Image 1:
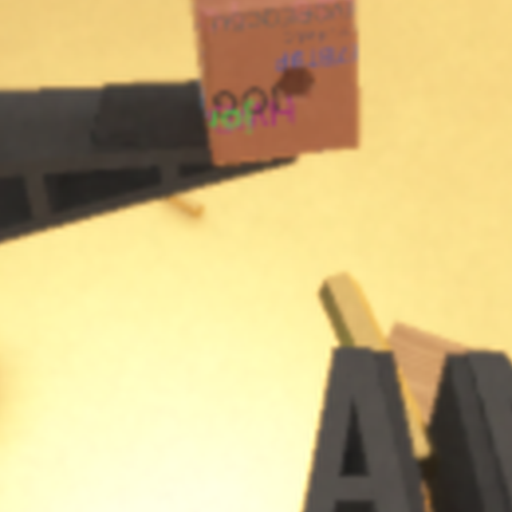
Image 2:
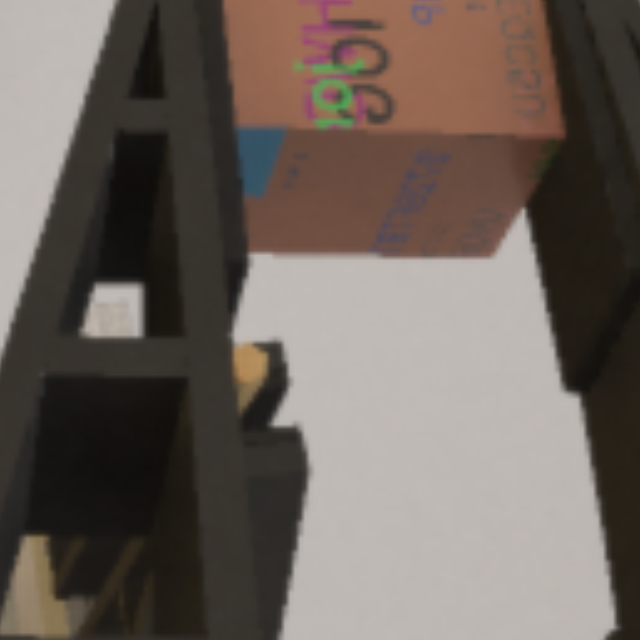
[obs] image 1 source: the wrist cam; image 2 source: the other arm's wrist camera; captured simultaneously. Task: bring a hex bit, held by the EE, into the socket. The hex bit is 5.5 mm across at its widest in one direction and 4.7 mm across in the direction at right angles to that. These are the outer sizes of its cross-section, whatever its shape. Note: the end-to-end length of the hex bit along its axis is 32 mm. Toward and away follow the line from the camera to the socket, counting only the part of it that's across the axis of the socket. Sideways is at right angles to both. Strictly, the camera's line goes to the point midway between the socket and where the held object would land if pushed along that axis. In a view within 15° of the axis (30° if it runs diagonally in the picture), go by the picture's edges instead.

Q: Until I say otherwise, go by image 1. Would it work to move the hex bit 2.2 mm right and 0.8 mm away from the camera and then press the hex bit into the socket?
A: Not yet. Swing the hex bit's back end 7° left, pivoting on its tip. Twist it 5° clockwise, as seen from its back end. Then make that move, and slide it straight in.
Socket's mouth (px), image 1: [296, 83]
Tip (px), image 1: [337, 287]
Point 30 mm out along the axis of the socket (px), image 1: [330, 198]
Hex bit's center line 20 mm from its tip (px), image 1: [386, 395]
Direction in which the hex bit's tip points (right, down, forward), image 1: [-0.16, -0.71, 0.69]
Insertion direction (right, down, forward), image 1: [-0.05, -0.72, 0.69]
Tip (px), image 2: [246, 363]
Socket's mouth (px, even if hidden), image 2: [326, 133]
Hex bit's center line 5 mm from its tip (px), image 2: [239, 375]
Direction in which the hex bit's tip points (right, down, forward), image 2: [0.04, -0.43, -0.90]
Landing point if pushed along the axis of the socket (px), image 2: [331, 155]
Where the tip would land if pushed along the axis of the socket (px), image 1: [280, 83]

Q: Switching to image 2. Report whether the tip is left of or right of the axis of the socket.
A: Right

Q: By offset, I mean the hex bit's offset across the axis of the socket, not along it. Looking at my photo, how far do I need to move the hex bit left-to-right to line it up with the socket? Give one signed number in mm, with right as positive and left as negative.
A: -1.2 mm
